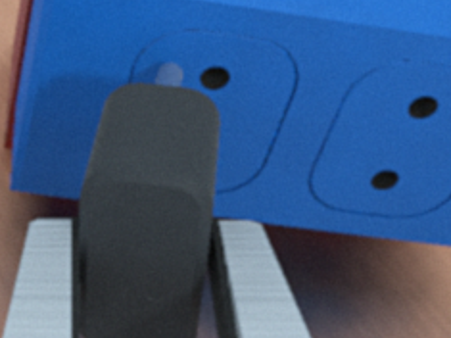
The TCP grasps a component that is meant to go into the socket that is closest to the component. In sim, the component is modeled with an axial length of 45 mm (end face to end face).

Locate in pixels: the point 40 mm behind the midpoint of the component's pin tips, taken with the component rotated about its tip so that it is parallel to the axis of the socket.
(186, 277)

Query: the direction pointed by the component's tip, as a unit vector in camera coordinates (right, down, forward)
[0.18, -0.56, 0.81]

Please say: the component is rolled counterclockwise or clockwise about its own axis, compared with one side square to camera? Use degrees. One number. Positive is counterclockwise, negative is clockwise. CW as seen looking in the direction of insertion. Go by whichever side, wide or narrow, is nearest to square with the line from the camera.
4

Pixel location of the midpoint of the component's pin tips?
(166, 115)

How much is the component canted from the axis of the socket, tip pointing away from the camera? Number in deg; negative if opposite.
7

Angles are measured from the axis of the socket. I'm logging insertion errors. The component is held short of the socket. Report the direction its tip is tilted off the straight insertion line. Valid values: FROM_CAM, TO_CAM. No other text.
FROM_CAM

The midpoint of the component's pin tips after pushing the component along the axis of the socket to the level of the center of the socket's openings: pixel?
(165, 103)

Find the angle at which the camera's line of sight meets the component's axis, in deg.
33 degrees

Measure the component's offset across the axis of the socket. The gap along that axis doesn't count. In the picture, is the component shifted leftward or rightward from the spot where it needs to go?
It's shifted leftward.

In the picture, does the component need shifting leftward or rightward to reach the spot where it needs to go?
It needs shifting rightward.

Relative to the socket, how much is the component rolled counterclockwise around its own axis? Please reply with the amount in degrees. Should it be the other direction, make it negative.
9

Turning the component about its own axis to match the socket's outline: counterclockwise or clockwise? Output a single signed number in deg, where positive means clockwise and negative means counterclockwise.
9

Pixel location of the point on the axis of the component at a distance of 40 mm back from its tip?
(143, 256)

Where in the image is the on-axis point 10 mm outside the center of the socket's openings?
(207, 151)

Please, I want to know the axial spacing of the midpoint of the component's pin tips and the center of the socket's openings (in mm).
3.6 mm

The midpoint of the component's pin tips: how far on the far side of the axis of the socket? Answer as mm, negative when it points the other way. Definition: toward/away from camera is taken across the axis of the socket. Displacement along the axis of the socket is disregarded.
-4.6

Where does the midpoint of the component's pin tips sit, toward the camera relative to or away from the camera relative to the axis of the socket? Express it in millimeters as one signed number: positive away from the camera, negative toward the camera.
-4.6
